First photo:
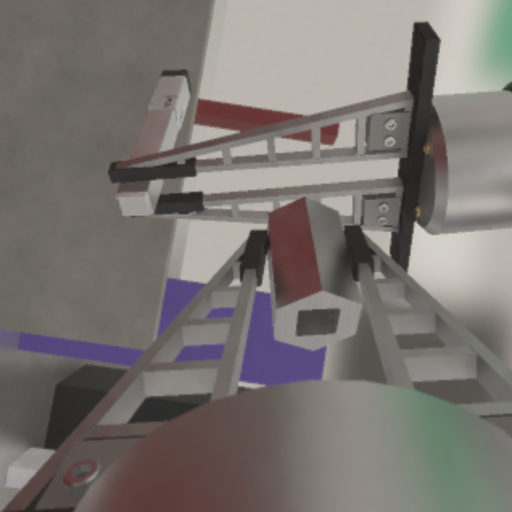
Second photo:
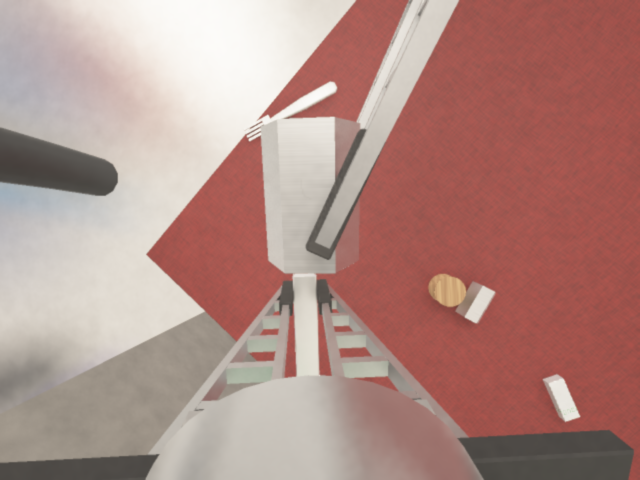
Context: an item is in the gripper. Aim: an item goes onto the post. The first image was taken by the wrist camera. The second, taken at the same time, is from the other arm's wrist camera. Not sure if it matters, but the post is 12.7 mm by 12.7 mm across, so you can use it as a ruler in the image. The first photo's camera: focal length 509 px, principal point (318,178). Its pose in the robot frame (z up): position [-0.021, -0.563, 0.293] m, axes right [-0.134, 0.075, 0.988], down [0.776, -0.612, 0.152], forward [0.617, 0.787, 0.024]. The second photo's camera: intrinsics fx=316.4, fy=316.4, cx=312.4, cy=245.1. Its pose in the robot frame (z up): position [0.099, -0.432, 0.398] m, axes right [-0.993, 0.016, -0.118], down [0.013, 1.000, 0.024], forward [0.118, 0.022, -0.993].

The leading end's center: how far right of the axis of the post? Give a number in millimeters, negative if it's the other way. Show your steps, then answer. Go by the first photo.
Leading end at (301,226), post at (134,206)
Gap along the axis ≈ 19.1 mm
Pushed straight on, it lands at (300,193)
Its miss has a component of 162.4 px right
Scale that way ≈ 2.53 px/mm
Offset = 162.4 / 2.53 = 64.2 mm
=> 64.2
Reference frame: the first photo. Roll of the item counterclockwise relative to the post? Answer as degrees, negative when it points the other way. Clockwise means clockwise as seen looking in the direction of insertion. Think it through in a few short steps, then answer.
Across its leading end, its midline runs from (266,227) to (336,225)
Matched to the post, that would run from (266,230) to (336,222)
So it's rolled about 6° clockwise
=> -6
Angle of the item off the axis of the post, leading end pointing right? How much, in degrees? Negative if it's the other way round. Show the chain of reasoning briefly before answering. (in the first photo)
Leading end at (301,226)
30 mm back along its center line: (312,289)
If it were straight, that would be at (304,290)
The difference has a component of 7.8 px right
At about 3.0 px/mm, that's 7.8 / 3.0 = 2.6 mm
Its rear end leans asin(2.6 / 30) = 5° that way, so its leading end points left
=> -5
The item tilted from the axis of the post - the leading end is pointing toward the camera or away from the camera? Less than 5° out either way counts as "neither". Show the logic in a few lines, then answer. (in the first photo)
Leading end at (301,226)
30 mm back along its center line: (312,289)
If it were straight, that would be at (304,290)
The difference has a component of 1.6 px toward the camera
At about 2.05 px/mm, that's 1.6 / 2.05 = 0.8 mm
Its rear end leans asin(0.8 / 30) = 2° that way, so its leading end points away from the camera
=> neither
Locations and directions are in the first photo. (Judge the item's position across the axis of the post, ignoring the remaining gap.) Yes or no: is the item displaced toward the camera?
Yes
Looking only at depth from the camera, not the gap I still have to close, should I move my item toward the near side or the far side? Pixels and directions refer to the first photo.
Toward the far side.
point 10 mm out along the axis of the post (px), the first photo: (128,223)
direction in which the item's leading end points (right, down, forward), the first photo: [-0.14, -0.62, 0.77]
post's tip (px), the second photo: (304,271)
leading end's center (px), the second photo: (313,261)
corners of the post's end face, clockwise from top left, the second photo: (294,269), (313,269), (314,273), (294,274)
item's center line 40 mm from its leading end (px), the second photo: (310,134)
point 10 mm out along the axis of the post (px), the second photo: (303,253)
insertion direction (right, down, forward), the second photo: [0.03, 0.99, 0.15]
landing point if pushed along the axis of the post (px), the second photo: (314,316)
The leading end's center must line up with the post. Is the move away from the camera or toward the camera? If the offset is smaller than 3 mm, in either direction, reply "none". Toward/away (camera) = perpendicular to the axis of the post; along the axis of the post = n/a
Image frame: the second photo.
away
